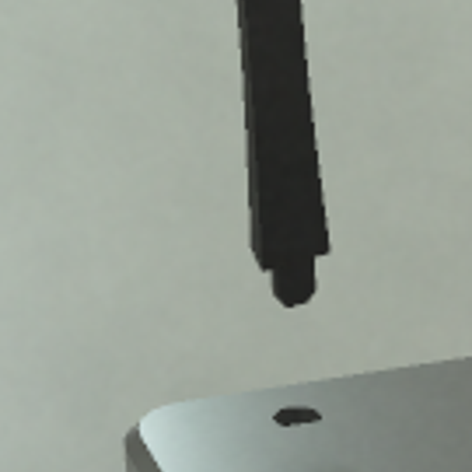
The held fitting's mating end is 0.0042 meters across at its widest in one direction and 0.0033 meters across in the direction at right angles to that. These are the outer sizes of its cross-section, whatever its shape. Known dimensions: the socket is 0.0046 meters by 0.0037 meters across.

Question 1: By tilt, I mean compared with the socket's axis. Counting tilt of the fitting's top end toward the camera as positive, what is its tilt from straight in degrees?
20.2°

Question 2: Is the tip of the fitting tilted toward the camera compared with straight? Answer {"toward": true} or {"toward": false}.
{"toward": false}

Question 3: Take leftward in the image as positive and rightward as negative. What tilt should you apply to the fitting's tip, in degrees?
2.6°

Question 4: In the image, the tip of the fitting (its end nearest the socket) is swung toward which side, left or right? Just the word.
right

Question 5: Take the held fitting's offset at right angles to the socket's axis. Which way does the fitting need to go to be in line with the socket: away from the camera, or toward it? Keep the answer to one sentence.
It needs to go toward the camera.

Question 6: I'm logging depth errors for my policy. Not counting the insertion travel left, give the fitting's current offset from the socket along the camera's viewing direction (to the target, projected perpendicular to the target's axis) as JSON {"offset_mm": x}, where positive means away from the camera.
{"offset_mm": 5.1}
